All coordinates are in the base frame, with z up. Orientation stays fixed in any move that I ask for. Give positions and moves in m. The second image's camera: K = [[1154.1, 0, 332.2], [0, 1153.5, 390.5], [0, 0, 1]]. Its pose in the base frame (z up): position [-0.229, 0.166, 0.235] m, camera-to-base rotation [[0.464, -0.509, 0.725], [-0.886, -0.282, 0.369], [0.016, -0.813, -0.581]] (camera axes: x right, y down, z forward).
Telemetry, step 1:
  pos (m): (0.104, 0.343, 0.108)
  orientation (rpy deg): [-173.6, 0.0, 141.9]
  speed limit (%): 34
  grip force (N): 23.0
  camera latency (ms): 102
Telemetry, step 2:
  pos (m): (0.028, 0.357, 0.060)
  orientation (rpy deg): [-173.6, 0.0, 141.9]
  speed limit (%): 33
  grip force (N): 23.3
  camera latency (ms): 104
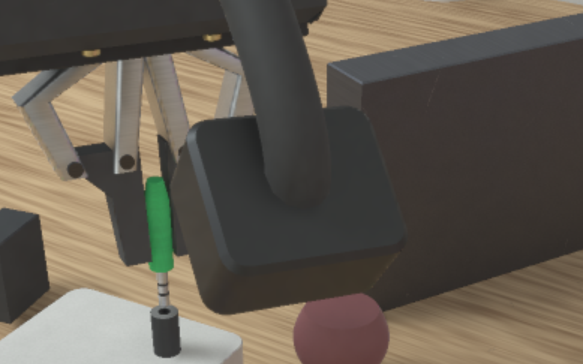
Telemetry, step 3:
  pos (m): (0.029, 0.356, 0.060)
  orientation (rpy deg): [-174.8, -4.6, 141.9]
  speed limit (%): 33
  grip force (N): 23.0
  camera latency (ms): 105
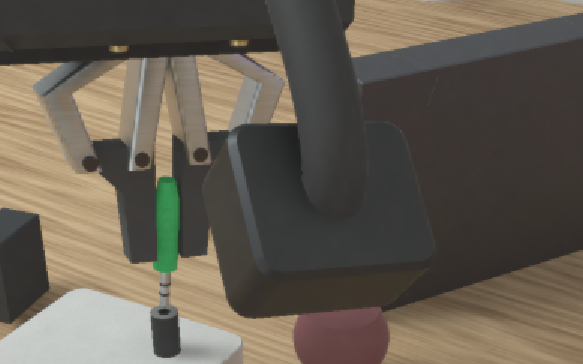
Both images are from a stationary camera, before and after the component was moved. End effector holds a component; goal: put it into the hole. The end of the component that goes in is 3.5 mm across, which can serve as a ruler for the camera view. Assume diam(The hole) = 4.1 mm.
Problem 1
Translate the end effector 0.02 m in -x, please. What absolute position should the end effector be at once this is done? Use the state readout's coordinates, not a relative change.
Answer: (0.009, 0.356, 0.060)
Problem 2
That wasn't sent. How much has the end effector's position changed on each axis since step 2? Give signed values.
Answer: (0.001, -0.001, 0.000)
